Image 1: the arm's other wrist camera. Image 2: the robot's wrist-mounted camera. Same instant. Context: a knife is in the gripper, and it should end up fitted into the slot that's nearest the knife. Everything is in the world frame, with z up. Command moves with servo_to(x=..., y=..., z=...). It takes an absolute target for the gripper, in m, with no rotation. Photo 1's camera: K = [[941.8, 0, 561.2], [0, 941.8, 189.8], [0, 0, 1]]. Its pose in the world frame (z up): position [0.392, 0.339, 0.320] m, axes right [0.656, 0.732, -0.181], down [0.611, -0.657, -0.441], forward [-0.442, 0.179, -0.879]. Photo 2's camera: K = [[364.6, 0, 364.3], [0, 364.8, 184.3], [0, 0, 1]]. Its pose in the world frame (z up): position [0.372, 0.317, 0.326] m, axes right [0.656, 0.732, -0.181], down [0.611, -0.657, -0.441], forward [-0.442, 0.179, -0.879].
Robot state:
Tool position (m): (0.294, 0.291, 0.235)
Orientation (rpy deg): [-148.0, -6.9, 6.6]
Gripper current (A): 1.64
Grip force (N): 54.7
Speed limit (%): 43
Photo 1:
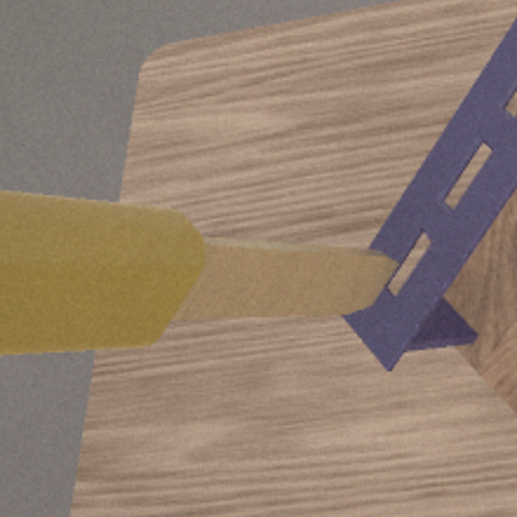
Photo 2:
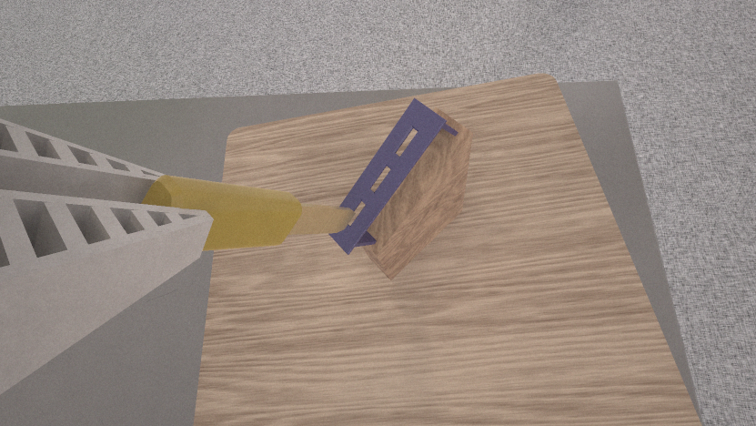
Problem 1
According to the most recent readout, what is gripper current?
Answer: 1.64 A
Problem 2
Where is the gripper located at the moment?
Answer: (0.294, 0.291, 0.235)
